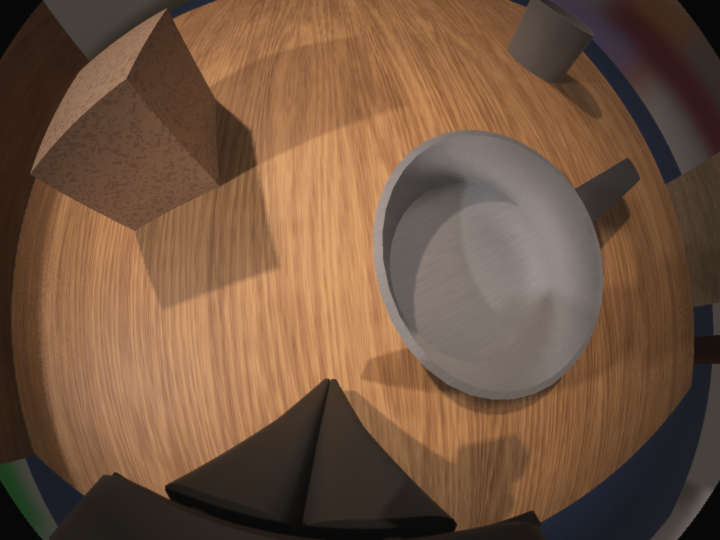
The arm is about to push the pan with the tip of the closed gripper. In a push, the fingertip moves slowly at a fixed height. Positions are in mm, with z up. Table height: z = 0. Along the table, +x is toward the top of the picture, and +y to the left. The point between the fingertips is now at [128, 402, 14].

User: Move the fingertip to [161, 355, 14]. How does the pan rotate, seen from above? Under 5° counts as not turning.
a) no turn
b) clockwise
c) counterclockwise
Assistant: a

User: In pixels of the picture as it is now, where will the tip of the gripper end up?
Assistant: [434, 314]

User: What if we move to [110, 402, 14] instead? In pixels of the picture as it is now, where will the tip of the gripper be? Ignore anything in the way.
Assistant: [331, 423]

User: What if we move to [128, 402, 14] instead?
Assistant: [330, 388]

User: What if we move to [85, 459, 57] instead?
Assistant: [182, 493]
